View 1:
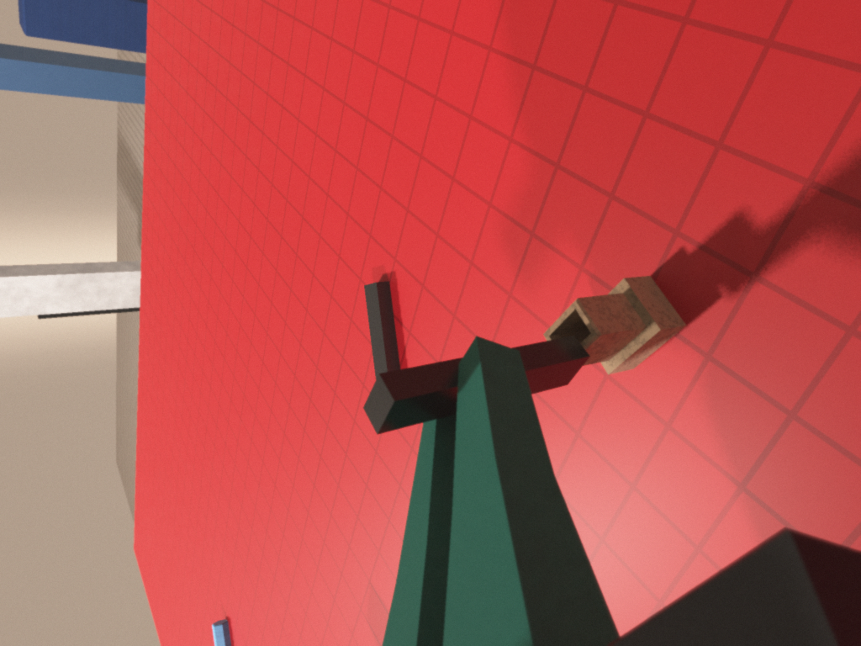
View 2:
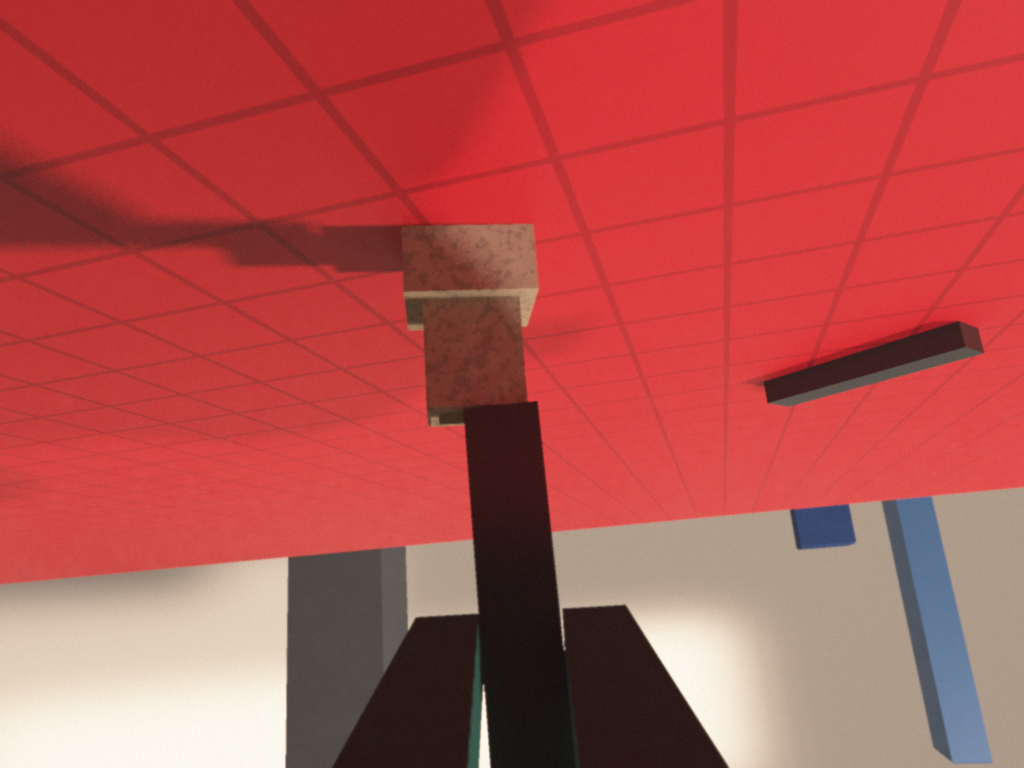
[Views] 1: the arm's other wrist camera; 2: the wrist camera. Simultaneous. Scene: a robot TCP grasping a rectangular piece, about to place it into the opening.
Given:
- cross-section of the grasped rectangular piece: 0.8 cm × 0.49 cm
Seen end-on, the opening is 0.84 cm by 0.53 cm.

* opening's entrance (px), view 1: (569, 334)
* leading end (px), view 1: (570, 360)
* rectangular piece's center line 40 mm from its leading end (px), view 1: (379, 404)
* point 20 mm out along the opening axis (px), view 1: (484, 348)
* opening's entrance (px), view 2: (476, 417)
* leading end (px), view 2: (501, 410)
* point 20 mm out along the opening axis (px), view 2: (486, 599)
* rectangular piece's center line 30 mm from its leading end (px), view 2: (528, 705)
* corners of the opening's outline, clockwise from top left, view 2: (439, 413), (514, 409), (510, 421), (439, 424)
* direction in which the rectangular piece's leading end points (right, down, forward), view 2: [-0.09, -0.95, 0.29]
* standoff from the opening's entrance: 0 mm
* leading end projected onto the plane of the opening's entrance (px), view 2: (501, 408)
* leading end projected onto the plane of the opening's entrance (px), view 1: (571, 360)

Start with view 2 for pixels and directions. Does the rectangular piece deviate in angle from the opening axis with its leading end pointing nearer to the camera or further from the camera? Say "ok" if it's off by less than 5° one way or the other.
ok

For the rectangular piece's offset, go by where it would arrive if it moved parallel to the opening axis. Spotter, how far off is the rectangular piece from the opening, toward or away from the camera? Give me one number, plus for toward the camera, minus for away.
+4 mm

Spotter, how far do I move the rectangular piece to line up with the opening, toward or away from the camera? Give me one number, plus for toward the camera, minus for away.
-4 mm

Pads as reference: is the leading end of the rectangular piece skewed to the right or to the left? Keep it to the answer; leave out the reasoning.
left

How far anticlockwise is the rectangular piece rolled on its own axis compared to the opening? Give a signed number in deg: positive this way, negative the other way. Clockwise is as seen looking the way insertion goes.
+7

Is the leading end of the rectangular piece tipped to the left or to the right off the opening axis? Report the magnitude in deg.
left, 1°

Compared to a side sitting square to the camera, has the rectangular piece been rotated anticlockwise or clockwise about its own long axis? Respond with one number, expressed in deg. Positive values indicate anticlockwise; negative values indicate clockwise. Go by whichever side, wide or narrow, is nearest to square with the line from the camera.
+2
